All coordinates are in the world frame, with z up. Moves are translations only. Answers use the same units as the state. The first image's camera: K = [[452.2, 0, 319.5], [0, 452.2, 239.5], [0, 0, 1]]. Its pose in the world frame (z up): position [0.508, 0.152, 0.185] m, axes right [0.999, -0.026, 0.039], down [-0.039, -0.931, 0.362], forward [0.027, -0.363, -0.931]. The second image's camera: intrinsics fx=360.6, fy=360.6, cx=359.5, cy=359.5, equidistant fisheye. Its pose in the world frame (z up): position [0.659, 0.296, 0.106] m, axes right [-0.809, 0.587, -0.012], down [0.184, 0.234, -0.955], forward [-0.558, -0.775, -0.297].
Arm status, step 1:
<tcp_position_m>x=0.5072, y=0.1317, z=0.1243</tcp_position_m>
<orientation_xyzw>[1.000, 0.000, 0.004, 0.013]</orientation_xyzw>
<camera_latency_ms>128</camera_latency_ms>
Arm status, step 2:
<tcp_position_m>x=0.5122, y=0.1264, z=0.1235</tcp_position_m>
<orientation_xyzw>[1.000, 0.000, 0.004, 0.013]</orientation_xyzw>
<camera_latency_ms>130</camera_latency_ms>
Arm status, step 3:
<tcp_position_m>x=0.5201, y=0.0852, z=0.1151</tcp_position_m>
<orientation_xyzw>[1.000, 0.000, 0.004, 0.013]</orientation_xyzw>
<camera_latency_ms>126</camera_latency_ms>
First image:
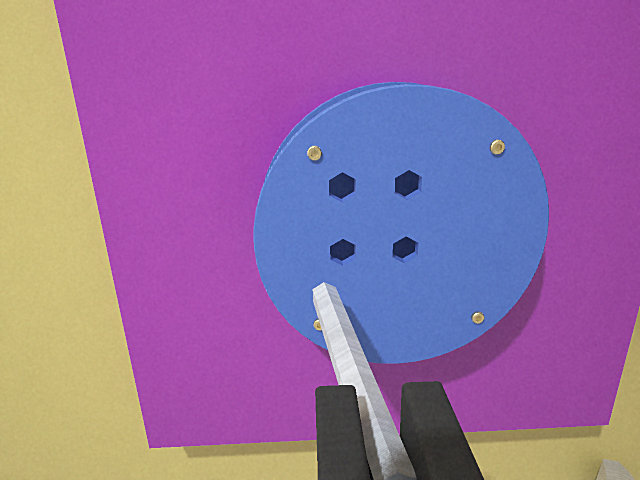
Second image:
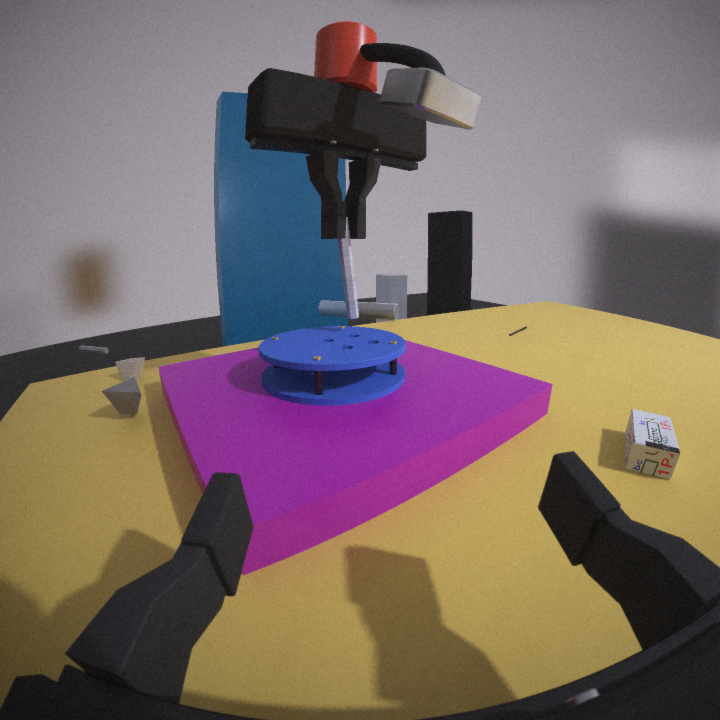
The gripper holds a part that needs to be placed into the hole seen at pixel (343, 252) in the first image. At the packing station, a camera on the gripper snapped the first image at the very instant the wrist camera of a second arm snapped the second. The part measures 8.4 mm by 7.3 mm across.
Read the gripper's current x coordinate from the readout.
0.5201 m

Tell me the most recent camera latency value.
126 ms

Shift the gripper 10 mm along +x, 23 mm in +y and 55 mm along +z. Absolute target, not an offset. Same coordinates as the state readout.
x=0.5301, y=0.1082, z=0.1701

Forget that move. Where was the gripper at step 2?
x=0.5122, y=0.1264, z=0.1235
